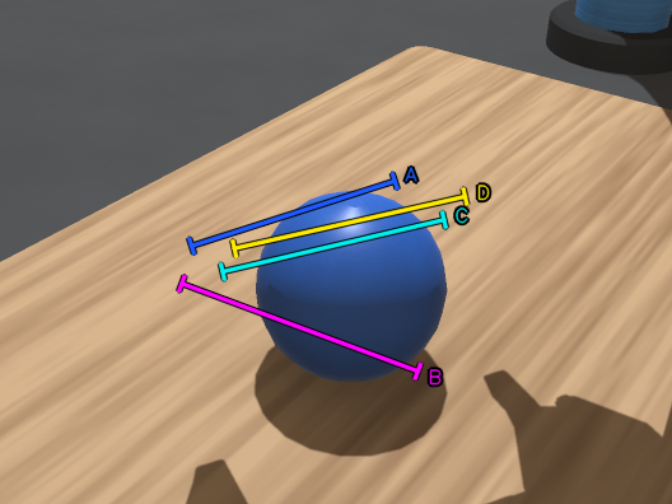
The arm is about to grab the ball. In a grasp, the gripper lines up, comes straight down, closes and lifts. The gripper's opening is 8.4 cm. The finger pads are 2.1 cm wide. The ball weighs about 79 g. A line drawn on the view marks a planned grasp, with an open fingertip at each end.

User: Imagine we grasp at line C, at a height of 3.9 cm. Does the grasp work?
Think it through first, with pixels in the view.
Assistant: Open fingertips: (222, 271) and (444, 219)
Way in: clear.
The fingers overlap it by 2.4 cm from their tips.
Width at the pads: 6.0 cm
Once gripped, the pads press on it about 15° from head-on.
Weight: about 79 g
Center of mass: (351, 286), 1.3 cm horizontally from the middle of where it's gripped
The pads can hold that.
Answer: Yes
